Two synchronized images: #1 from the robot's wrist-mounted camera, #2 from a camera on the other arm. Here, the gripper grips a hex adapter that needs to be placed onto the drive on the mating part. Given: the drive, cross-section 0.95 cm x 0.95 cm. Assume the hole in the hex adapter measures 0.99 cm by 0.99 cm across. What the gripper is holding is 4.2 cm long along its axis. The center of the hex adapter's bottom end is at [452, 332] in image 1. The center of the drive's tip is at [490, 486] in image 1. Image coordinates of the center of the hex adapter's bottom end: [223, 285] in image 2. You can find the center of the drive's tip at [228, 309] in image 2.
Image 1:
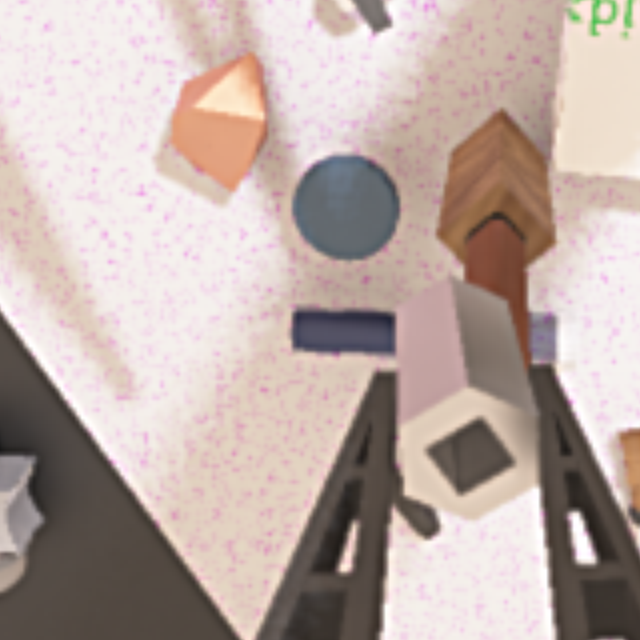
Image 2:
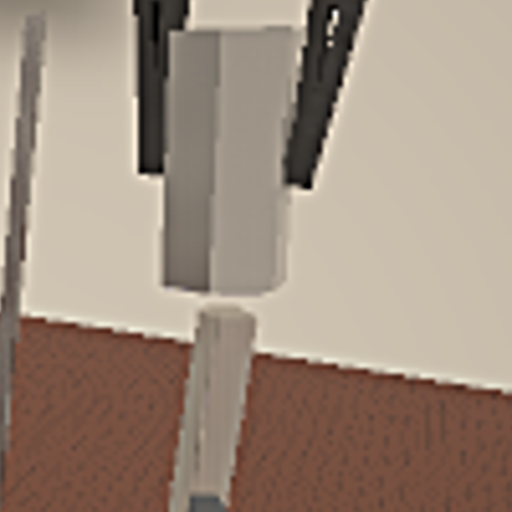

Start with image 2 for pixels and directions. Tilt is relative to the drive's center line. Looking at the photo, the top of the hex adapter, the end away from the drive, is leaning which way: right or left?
left
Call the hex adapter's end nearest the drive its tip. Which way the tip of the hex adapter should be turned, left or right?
It should be turned to the left.
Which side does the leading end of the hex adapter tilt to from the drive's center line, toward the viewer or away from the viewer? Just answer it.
Toward
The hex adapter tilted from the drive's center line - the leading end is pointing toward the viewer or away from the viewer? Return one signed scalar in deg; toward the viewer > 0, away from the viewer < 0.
2
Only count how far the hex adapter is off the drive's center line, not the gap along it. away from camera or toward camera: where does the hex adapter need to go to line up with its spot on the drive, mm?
away from camera, 39.9 mm
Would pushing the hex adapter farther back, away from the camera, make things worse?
No
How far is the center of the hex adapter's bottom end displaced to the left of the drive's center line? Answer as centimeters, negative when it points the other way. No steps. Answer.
0.17
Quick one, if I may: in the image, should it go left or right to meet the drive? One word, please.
right
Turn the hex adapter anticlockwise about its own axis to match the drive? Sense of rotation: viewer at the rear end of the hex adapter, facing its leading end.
Yes
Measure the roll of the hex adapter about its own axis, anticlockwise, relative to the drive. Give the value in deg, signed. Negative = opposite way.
-10
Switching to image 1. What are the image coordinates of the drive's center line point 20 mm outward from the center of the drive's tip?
[488, 543]
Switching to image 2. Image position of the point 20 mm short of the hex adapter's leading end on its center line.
[229, 167]
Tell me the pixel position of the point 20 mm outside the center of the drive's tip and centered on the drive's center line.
[244, 212]
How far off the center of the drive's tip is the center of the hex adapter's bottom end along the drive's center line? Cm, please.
1.24 cm
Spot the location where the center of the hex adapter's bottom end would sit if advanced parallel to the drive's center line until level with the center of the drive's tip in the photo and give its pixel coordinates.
[212, 354]
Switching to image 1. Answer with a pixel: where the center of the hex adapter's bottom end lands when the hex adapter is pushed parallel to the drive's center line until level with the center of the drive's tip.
[455, 306]
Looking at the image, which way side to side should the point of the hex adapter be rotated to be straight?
Right
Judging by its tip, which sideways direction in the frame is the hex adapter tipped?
Left
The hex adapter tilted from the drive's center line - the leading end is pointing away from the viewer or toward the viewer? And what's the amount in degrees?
1 degree toward
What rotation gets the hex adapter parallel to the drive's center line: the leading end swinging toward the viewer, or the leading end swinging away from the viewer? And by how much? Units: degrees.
1 degree away
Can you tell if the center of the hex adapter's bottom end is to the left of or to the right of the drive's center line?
Left
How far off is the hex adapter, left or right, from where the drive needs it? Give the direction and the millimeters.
8.9 mm left
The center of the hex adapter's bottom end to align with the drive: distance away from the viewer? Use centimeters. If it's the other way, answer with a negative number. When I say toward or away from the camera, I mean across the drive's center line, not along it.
3.89
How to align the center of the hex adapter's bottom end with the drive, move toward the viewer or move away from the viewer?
Away
